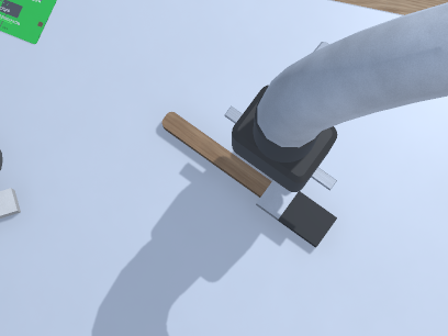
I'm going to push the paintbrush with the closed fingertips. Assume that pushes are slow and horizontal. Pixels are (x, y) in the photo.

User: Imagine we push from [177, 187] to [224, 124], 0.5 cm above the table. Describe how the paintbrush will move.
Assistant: It slides, and turns clockwise by about 25° (seen from above).
